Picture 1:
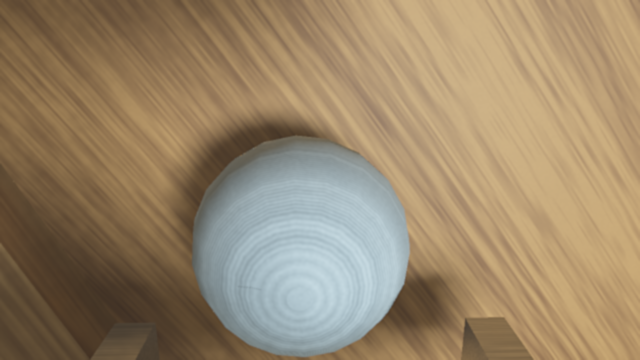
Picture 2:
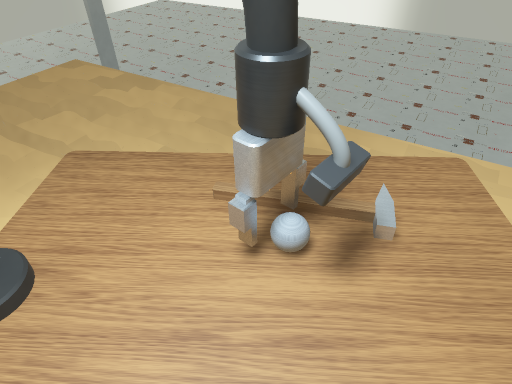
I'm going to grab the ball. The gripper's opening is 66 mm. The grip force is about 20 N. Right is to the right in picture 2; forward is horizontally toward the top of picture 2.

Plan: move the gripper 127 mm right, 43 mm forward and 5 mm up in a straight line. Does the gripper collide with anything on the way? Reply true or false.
true
